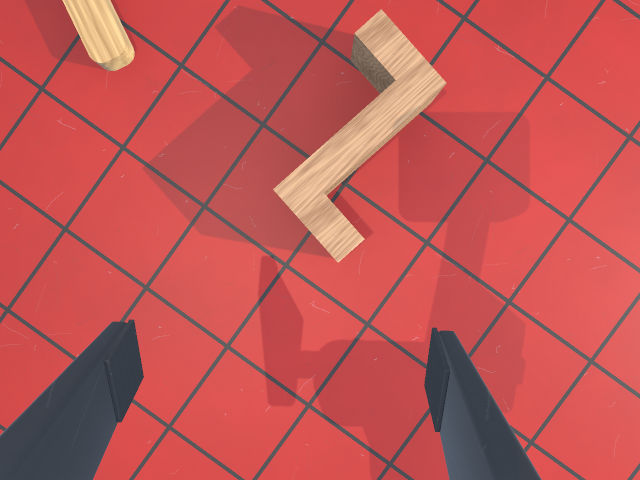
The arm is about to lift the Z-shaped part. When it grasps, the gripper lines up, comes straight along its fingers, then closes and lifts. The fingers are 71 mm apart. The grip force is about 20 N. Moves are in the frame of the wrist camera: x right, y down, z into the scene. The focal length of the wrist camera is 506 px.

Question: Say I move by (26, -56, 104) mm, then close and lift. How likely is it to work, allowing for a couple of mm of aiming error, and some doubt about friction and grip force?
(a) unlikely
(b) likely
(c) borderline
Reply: c

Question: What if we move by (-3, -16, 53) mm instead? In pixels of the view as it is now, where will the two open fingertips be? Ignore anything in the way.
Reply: (184, 269) and (386, 274)

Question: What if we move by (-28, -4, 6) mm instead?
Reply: (38, 327) and (311, 335)

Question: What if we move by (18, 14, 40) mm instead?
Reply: (237, 364) and (455, 370)

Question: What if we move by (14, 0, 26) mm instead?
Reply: (217, 330) and (456, 336)
